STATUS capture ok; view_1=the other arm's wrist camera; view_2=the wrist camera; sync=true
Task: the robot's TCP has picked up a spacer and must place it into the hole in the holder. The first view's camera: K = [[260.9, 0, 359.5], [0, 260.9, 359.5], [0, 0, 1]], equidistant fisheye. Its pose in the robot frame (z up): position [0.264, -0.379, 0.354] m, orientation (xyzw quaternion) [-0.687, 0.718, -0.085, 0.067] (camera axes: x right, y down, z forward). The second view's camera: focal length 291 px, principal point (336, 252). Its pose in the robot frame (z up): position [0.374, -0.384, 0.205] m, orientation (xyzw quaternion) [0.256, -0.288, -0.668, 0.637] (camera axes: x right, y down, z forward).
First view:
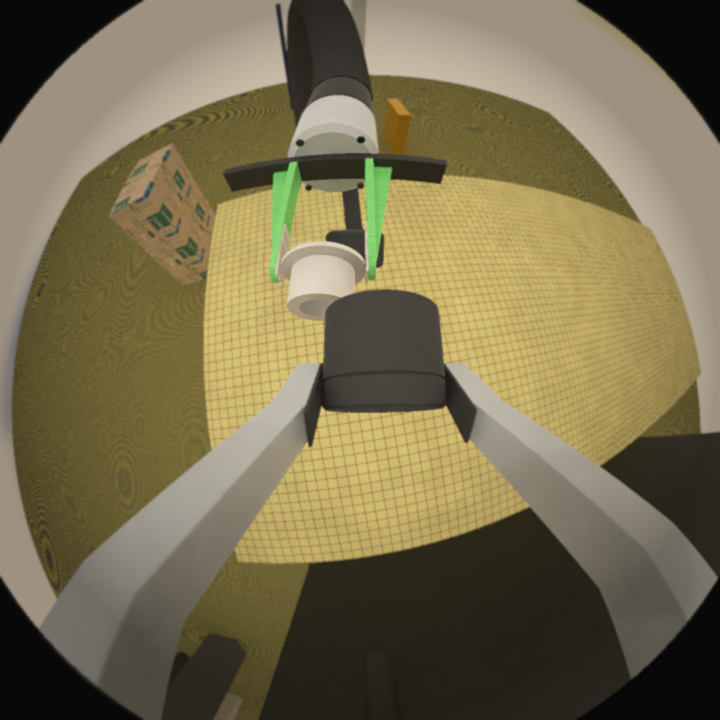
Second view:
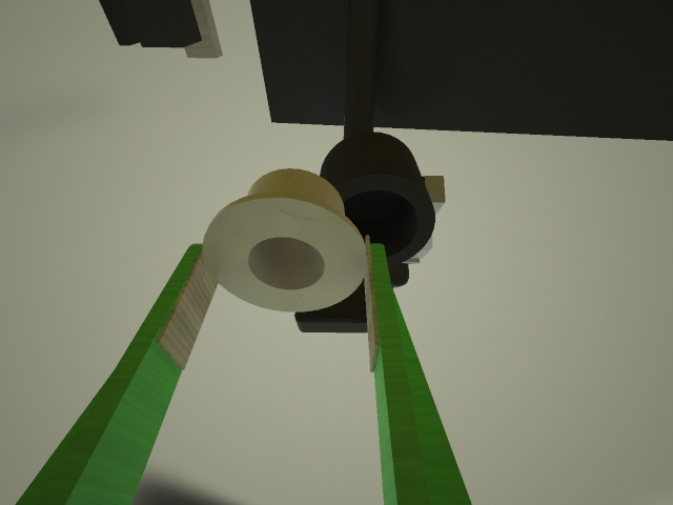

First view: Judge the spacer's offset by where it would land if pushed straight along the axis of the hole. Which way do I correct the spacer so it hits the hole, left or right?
right
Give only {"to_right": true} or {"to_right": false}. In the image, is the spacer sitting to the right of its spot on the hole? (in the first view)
{"to_right": false}
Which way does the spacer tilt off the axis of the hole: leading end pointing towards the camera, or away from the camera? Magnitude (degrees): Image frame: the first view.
away, 1°
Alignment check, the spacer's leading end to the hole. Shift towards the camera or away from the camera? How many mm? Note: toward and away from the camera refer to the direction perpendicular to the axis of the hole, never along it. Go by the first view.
towards, 13.7 mm
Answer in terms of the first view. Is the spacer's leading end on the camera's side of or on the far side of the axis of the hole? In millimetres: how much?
far side, 13.7 mm
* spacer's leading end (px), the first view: (320, 308)
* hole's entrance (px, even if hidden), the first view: (382, 316)
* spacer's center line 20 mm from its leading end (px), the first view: (323, 268)
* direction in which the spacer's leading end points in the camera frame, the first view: [-0.01, 0.97, -0.23]
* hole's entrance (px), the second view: (373, 228)
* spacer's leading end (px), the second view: (295, 213)
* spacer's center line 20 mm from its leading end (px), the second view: (286, 264)
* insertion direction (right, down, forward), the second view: [0.02, -0.69, 0.73]
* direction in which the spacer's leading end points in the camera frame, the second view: [0.00, -0.70, 0.72]
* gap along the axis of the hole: 9.2 mm
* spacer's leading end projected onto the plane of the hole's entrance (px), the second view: (299, 195)
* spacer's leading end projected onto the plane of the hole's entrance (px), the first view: (319, 329)
